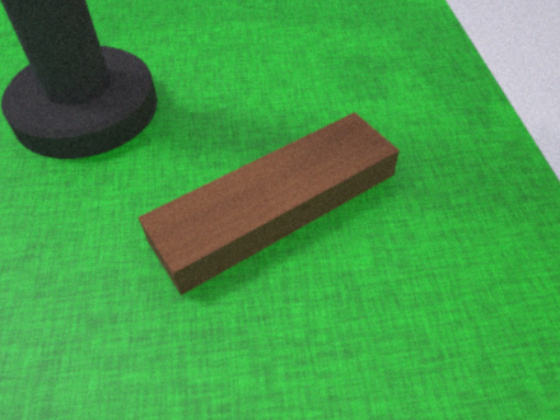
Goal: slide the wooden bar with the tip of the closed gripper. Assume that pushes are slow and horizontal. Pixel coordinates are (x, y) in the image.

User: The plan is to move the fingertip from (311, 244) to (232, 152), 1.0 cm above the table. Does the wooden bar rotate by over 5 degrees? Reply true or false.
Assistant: true
